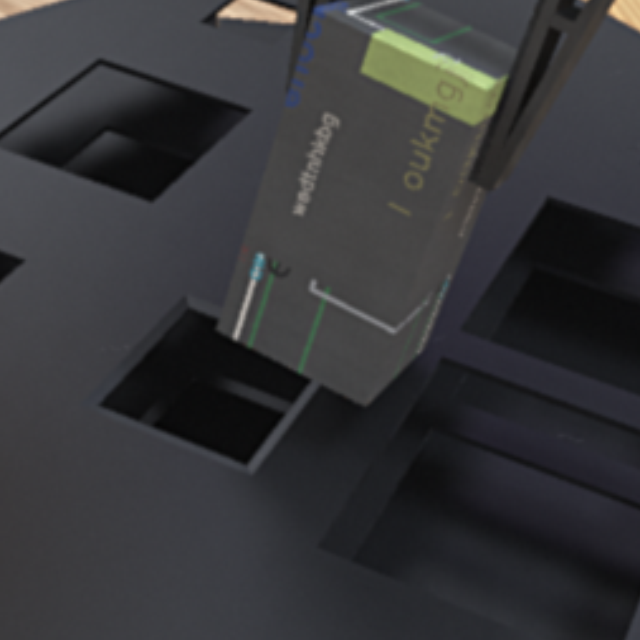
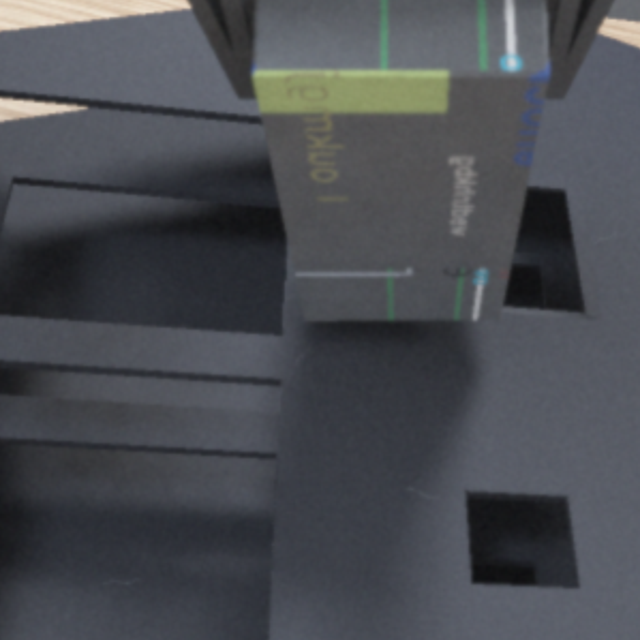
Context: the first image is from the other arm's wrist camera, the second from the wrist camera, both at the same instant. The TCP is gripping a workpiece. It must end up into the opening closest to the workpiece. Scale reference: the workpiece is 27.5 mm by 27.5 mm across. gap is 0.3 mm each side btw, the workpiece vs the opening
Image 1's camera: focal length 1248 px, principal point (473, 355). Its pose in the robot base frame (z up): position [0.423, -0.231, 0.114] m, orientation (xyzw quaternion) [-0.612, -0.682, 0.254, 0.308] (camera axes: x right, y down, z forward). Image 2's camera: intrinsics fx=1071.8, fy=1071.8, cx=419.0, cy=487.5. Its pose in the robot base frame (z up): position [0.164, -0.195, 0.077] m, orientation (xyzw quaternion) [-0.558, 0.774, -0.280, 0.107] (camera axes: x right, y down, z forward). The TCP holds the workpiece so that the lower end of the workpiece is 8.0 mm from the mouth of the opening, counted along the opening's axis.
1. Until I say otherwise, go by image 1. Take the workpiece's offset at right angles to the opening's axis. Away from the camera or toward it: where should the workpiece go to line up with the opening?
Toward it
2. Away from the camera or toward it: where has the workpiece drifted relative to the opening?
Away from it
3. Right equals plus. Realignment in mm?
-18 mm
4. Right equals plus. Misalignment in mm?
18 mm
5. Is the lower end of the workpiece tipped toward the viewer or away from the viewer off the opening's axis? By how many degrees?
toward, 12°
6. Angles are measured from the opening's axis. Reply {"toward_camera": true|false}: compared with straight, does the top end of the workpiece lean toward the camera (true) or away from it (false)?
{"toward_camera": false}
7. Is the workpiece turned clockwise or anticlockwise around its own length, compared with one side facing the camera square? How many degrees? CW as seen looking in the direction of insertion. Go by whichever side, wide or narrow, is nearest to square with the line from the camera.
clockwise, 16°
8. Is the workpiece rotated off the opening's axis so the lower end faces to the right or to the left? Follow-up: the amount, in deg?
left, 16°
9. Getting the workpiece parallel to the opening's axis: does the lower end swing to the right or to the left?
right
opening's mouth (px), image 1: (216, 378)
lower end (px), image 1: (325, 339)
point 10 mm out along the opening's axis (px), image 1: (214, 335)
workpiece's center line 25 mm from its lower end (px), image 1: (371, 209)
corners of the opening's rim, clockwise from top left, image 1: (189, 303), (328, 356), (247, 462), (96, 401)
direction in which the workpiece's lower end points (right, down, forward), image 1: [-0.35, 0.82, 0.45]
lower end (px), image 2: (402, 234)
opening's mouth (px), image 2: (490, 237)
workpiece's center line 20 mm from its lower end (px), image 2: (401, 156)
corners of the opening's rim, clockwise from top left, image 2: (400, 169), (567, 185), (587, 309), (405, 295)
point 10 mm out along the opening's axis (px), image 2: (504, 187)
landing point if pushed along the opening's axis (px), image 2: (394, 273)
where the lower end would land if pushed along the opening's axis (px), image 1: (324, 373)
